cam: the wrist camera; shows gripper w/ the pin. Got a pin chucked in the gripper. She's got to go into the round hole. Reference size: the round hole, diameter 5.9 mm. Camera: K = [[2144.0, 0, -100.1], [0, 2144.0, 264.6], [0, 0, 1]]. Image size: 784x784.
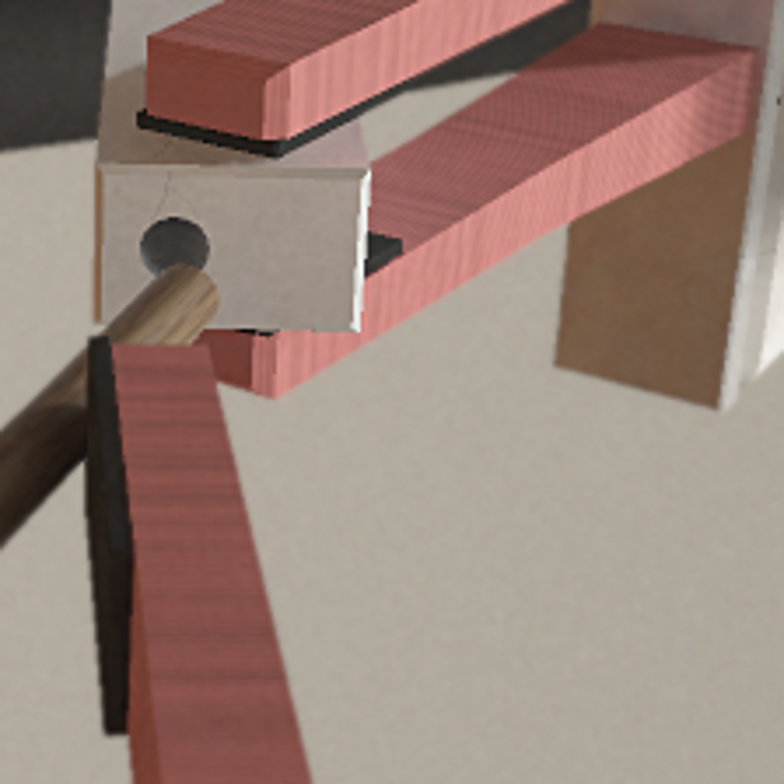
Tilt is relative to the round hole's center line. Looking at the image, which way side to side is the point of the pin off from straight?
Right

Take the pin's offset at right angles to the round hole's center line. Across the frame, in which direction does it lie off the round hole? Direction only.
right

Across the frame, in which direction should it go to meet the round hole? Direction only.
left

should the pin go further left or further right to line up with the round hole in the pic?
further left
